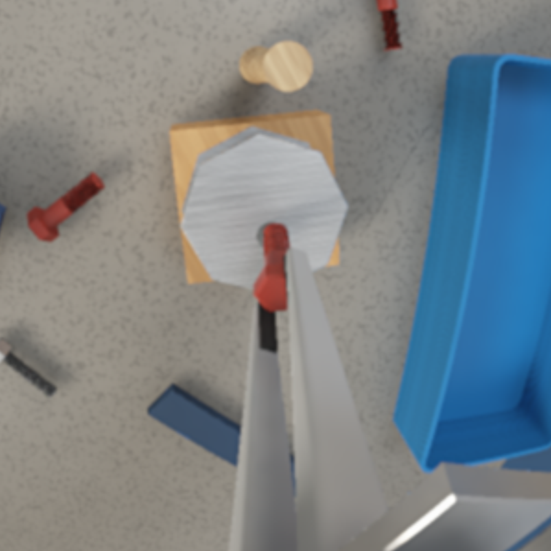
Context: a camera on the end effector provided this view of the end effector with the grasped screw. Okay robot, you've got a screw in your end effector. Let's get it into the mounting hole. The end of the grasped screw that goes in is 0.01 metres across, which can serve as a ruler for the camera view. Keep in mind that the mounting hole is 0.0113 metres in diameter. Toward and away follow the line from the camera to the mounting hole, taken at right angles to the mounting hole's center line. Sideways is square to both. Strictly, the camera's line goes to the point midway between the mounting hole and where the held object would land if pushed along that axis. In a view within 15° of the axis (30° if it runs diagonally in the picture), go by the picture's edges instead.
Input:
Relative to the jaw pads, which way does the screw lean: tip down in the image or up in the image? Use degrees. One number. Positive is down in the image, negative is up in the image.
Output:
0

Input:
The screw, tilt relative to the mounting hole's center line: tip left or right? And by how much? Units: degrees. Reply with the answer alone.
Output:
11° right

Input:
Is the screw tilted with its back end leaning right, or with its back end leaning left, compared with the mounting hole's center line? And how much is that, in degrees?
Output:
11° left

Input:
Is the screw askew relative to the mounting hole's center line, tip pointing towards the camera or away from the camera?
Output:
Towards

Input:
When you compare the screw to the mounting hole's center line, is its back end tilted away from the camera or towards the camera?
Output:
Away

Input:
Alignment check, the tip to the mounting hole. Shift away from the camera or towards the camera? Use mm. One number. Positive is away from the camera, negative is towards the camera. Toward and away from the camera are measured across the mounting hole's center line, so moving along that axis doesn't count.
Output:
0.6

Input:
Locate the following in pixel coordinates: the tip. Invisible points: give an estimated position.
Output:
(275, 232)

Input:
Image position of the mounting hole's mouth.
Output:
(270, 235)

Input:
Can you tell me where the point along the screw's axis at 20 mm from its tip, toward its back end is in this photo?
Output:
(278, 262)

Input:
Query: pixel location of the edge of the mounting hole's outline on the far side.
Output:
(276, 247)

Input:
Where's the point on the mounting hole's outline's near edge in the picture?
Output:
(264, 223)

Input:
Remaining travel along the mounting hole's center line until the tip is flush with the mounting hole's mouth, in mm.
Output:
1.3 mm

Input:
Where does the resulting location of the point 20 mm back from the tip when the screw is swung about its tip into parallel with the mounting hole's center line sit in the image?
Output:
(284, 250)

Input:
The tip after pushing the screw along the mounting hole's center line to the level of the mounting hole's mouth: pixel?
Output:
(275, 231)
